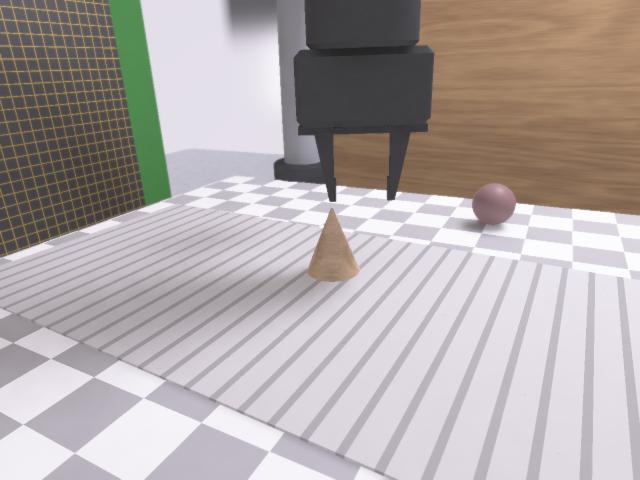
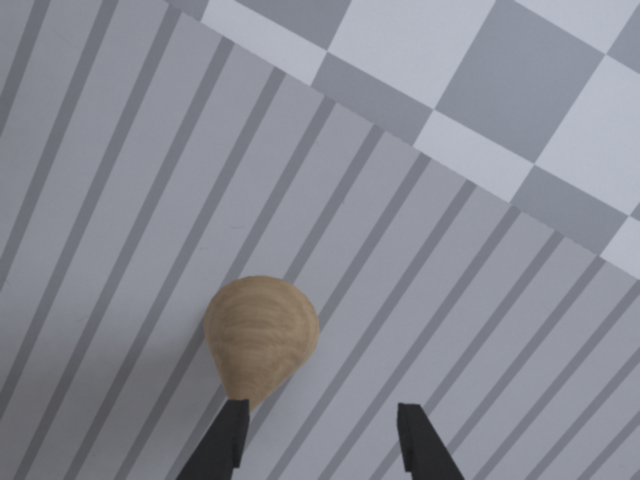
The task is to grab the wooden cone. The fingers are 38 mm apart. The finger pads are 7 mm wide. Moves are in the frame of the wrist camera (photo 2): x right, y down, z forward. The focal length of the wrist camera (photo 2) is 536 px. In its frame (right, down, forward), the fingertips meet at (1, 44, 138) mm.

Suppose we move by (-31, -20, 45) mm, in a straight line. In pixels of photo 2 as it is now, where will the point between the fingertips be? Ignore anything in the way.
(230, 311)

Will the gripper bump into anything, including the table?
Yes.
